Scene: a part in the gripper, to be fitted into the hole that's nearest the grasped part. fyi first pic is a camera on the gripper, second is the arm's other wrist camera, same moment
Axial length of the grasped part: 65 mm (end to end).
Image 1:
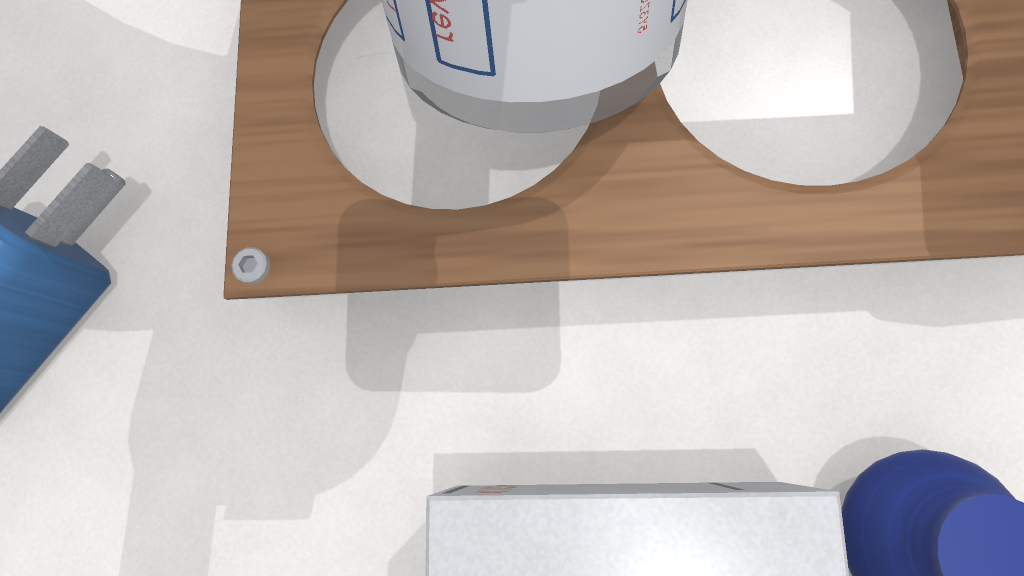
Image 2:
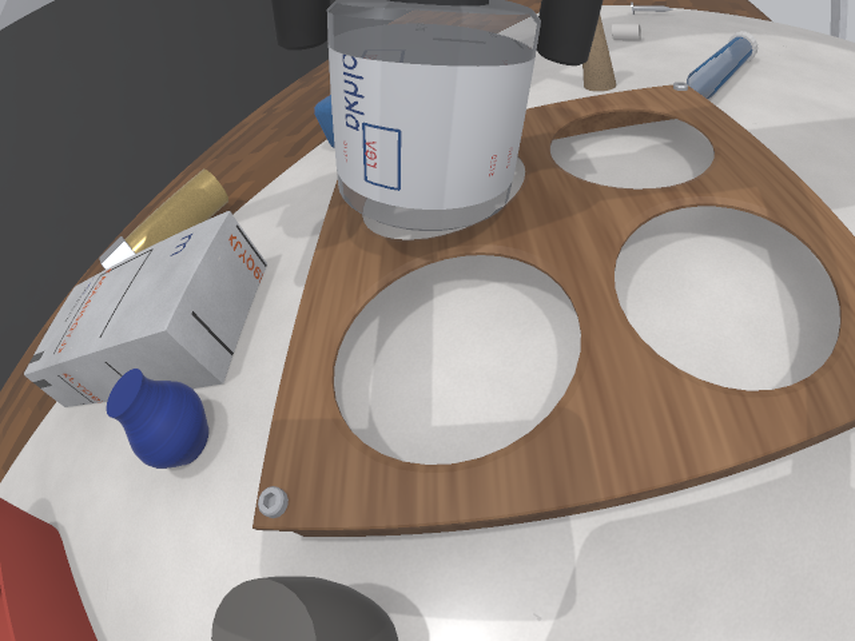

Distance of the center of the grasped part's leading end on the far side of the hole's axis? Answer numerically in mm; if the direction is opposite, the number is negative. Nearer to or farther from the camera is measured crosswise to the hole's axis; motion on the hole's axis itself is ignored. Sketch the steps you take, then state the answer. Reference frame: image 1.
Image 1: lower end at [537, 41], hole at [454, 67]
Image 2: lower end at [424, 184], hole at [439, 181]
Let g be the gap along the axis, d the offset away from image 1's camera, and s the offset to the right in image 1
s ≈ 15.8 mm
In image 1 it looks 0.1 mm out along the axis: 0.53 g + 0.84 d - 0.09 s = 0.1
In image 2 it looks 0.8 mm out along the axis: 0.88 g - 0.48 s = 0.8
Solving: g = 9.5 mm, d = -4.2 mm
=> -4.2
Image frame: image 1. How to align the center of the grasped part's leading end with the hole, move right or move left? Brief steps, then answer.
Lower end at [537, 41], hole at [454, 67]
Gap along the axis ≈ 9.7 mm
Pushed straight in, it lands at [539, 71]
Its miss has a component of 82.8 px right
Scale that way ≈ 5.24 px/mm
Offset = 82.8 / 5.24 = 15.8 mm
=> left
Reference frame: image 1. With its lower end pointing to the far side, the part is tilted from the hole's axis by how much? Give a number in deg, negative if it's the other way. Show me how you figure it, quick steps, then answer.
If it were straight, the part would be seen about 33° from end-on
It's seen about 53° from end-on
Its back end leans 53 - 33 = 20° to the far side, so its lower end points to the near side
=> -20
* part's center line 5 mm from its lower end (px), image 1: [535, 16]
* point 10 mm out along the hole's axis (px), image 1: [445, 37]
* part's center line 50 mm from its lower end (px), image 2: [434, 10]
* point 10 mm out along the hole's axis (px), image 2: [430, 156]
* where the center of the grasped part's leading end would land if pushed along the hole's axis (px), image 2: [434, 210]
